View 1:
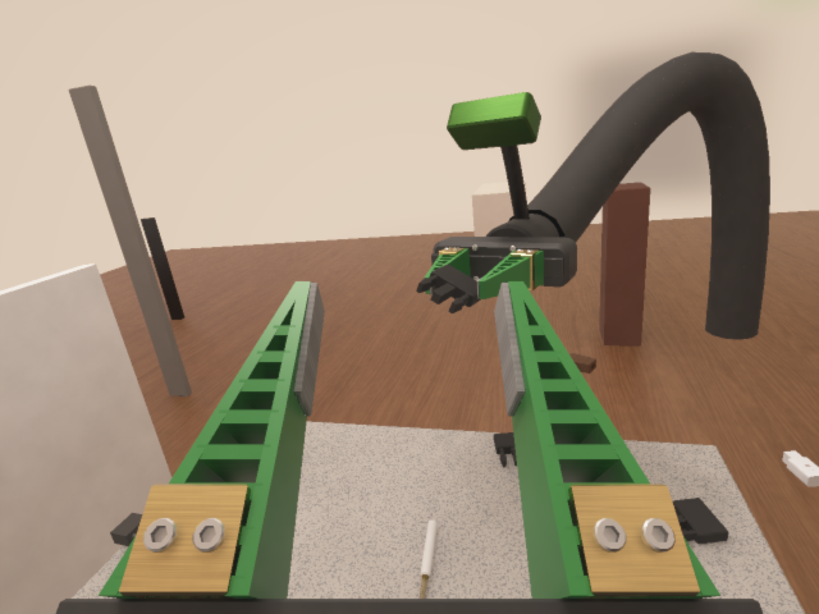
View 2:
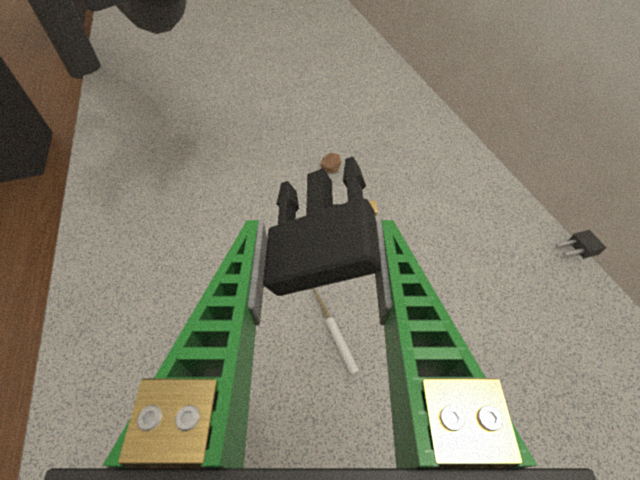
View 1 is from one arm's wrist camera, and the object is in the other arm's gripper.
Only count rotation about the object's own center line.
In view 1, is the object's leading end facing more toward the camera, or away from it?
toward
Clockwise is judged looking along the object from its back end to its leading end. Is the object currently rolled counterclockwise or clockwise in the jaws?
counterclockwise
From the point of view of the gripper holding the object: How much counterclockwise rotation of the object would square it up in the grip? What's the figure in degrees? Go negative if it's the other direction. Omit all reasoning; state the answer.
-26.8
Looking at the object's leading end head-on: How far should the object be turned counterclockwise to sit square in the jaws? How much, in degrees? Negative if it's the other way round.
26.8
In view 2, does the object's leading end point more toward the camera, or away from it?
away
